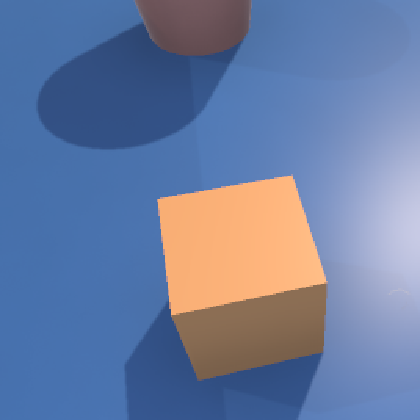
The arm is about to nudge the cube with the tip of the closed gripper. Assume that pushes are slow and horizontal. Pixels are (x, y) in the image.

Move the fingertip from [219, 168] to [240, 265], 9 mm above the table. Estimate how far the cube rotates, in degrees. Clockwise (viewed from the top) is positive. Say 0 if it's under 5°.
0

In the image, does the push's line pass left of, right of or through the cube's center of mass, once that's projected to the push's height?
Through it

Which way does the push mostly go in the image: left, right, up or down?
down
